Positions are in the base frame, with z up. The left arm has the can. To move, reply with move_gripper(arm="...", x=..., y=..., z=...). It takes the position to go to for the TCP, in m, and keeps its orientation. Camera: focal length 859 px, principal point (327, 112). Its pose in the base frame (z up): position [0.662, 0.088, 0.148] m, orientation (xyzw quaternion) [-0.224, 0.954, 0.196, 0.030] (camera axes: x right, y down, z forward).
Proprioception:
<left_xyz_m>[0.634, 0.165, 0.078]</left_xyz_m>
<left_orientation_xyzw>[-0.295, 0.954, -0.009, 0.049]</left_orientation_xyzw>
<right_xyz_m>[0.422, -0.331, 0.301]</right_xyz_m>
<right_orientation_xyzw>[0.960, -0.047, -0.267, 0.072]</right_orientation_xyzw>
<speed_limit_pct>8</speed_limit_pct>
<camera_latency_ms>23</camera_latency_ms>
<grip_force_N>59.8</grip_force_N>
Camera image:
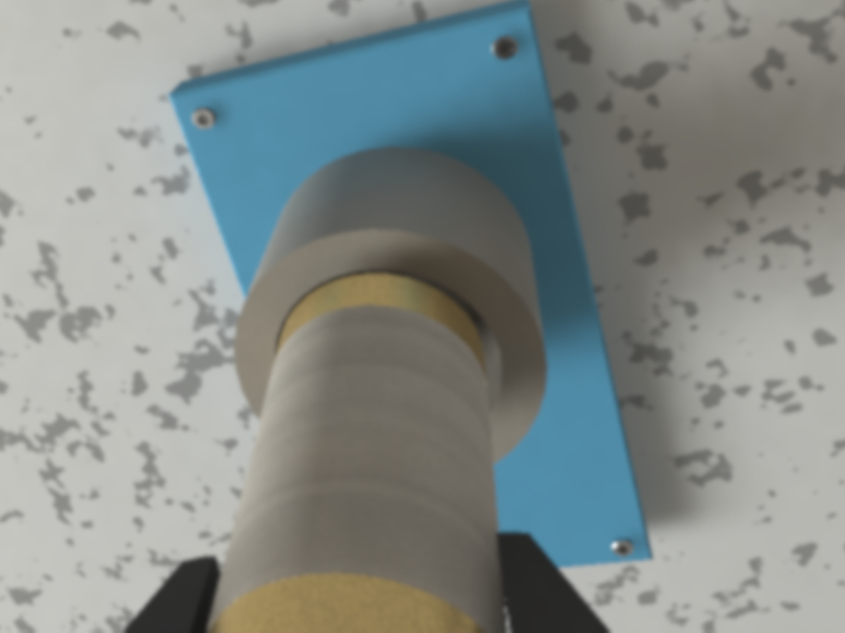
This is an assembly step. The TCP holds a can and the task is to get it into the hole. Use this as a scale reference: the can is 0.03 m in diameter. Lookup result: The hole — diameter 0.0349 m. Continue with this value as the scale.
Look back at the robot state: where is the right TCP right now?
[0.422, -0.331, 0.301]
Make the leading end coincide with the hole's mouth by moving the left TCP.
move_gripper(arm="left", x=0.631, y=0.169, z=0.075)
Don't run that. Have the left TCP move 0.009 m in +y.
move_gripper(arm="left", x=0.634, y=0.174, z=0.078)
